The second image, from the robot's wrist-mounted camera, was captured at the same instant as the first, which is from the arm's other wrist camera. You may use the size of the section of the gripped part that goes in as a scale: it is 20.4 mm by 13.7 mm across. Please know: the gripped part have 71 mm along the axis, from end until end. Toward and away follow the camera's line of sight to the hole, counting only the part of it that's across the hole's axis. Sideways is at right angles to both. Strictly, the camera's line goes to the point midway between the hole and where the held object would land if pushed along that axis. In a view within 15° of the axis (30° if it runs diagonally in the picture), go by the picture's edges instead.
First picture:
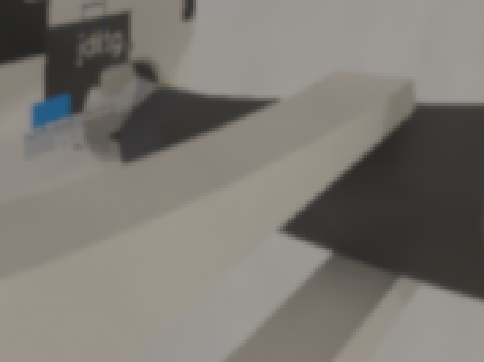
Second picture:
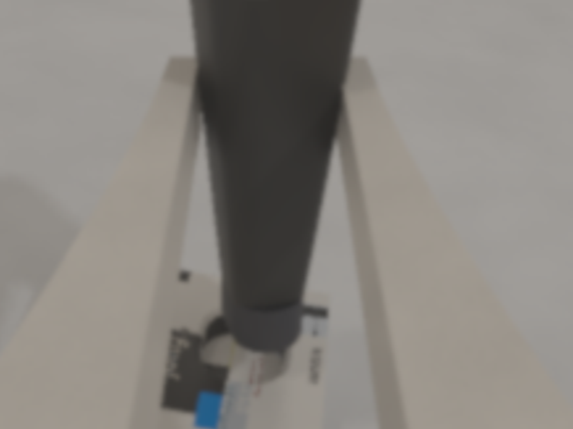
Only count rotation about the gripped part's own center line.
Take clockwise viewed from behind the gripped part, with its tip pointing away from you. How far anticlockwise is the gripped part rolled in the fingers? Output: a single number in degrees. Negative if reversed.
16
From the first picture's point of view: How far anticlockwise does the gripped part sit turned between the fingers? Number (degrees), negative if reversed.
16
